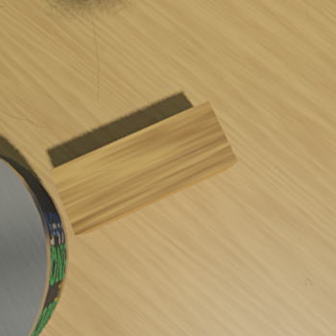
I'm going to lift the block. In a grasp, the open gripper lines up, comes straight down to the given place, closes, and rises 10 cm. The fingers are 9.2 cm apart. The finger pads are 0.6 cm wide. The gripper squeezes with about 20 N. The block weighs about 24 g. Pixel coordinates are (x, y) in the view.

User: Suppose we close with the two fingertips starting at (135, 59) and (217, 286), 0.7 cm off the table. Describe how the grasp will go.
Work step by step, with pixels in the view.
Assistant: Way in: clear.
The fingers overlap it by 2.2 cm from their tips.
Width at the pads: 2.2 cm
Once gripped, the pads press on it head-on.
Weight: about 24 g
Center of mass: (145, 170), 1.1 cm horizontally from the middle of where it's gripped
The pads can hold that.
Answer: It's held firmly, and lifts cleanly.
